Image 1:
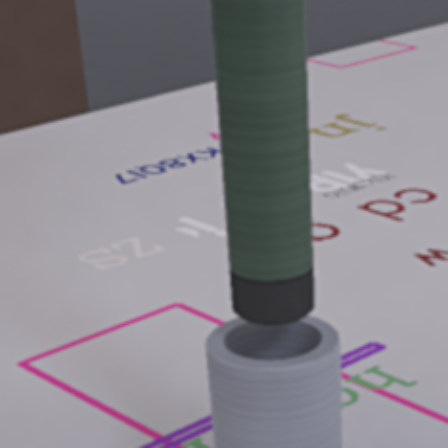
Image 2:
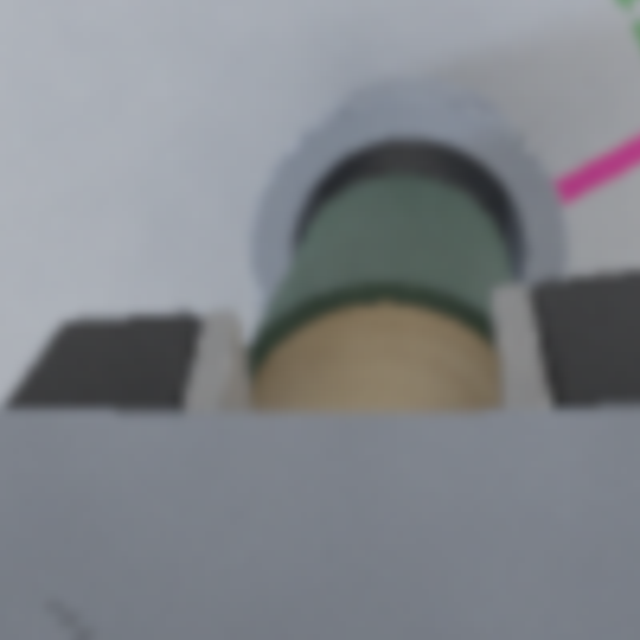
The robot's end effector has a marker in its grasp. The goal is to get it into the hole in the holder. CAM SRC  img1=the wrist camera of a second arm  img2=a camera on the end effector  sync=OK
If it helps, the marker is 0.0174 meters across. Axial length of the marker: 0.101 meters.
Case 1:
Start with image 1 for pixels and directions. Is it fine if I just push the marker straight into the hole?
Yes. It's lined up and straight, so slide it straight in.
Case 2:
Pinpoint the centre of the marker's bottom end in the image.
(273, 310)
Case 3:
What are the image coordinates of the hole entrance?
(272, 338)
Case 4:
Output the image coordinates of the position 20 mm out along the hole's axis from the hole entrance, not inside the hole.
(268, 247)
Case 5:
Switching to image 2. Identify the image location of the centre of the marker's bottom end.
(404, 266)
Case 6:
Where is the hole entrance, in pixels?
(409, 252)
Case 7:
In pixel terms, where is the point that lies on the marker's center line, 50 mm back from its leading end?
(394, 359)
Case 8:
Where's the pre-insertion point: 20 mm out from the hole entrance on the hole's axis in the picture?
(406, 280)
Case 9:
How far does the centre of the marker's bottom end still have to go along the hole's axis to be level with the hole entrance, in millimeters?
6.6 mm
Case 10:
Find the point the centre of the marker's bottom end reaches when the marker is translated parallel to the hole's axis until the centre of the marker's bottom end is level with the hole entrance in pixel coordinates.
(405, 257)
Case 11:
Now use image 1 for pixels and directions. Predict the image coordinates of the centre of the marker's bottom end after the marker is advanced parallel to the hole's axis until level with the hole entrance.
(275, 339)
